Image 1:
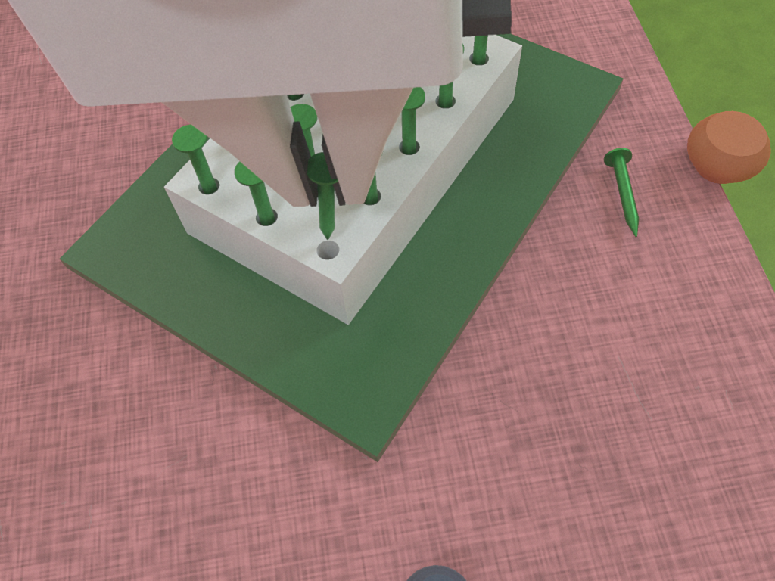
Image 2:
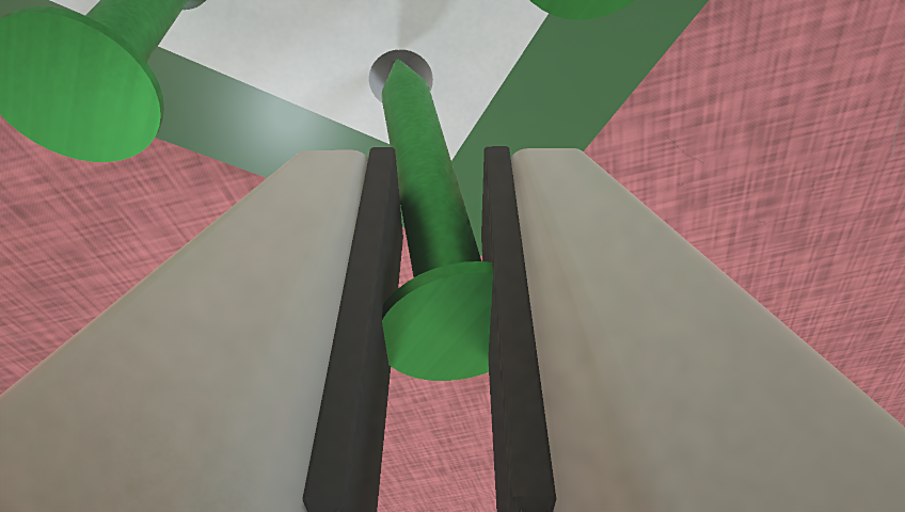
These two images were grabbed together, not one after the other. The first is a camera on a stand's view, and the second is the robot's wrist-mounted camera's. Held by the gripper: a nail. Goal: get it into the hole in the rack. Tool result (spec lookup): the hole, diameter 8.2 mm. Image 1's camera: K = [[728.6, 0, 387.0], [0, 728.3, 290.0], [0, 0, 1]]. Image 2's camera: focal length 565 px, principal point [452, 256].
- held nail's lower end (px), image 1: [327, 239]
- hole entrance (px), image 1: [327, 250]
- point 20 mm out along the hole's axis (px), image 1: [321, 218]
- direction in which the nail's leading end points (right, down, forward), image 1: [-0.06, 0.47, 0.88]
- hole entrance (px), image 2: [401, 80]
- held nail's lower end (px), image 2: [398, 62]
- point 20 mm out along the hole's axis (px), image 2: [404, 171]
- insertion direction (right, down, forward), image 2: [-0.08, -0.69, 0.72]
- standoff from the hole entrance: 0.20 cm
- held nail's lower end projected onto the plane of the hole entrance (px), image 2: [397, 55]
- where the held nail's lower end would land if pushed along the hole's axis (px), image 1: [328, 242]

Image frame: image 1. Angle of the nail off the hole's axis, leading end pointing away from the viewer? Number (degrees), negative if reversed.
2

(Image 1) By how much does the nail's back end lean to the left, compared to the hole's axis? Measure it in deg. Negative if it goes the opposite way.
-5

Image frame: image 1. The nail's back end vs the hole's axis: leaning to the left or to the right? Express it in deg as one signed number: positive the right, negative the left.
5

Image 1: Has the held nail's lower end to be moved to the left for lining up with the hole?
yes

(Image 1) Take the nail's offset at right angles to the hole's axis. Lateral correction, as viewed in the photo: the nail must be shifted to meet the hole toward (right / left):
Left

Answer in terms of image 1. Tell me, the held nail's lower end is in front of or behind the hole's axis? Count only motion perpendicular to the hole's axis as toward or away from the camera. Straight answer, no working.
behind
